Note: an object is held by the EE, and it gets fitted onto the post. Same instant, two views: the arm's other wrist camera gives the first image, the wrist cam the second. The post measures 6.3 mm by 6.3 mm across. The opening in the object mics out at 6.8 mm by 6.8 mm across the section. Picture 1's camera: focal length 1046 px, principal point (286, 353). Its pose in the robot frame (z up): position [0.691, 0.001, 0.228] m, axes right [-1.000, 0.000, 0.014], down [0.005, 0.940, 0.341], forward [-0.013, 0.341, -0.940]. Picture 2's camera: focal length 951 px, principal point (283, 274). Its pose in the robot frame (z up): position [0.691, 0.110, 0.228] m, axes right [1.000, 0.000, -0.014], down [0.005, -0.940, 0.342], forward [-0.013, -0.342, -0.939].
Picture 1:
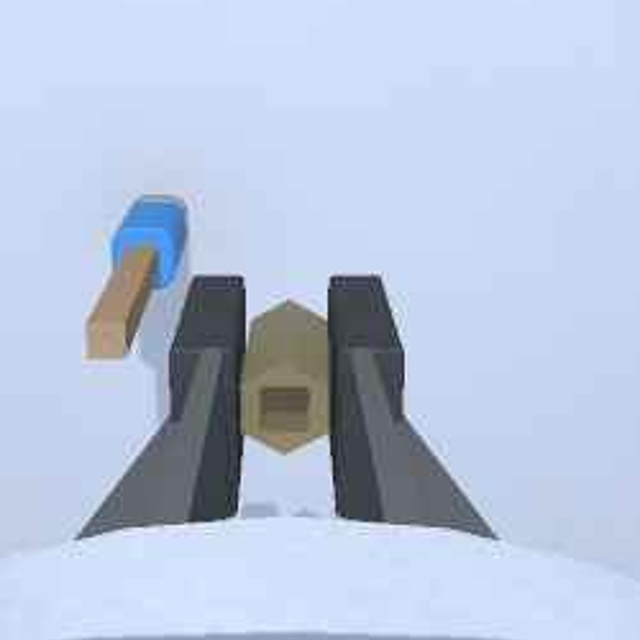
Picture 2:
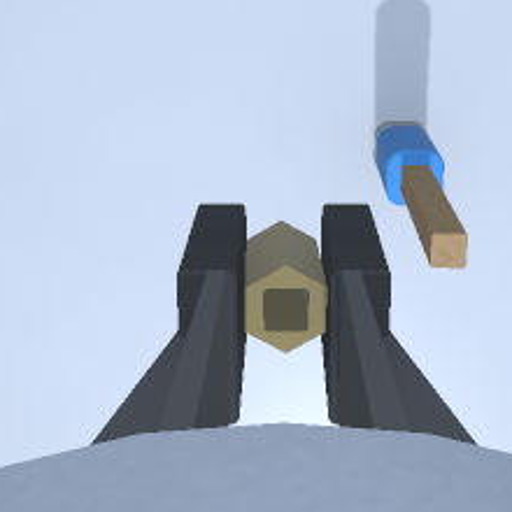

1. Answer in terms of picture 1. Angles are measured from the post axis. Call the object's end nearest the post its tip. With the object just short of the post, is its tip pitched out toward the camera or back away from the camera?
Out toward the camera
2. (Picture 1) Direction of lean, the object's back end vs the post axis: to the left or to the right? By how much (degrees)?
2° left
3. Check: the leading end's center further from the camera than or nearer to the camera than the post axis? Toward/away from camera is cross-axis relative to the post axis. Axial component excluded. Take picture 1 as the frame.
Nearer
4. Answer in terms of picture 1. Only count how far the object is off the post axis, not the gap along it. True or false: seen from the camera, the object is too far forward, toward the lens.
True
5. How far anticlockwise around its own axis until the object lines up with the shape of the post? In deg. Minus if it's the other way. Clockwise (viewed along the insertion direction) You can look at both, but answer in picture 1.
0
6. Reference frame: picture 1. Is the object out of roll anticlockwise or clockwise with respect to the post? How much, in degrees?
0°
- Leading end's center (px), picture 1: (289, 340)
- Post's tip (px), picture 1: (106, 341)
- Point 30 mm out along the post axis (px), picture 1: (72, 415)
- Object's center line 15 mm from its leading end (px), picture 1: (286, 377)
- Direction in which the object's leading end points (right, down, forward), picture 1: [0.03, -0.37, 0.93]
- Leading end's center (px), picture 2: (281, 258)
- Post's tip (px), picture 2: (448, 251)
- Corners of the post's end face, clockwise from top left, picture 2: (431, 233), (468, 234), (465, 268), (429, 268)
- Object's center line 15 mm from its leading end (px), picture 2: (283, 286)
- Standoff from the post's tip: 2.0 mm
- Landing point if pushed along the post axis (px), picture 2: (281, 254)
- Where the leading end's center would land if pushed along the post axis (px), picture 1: (289, 336)
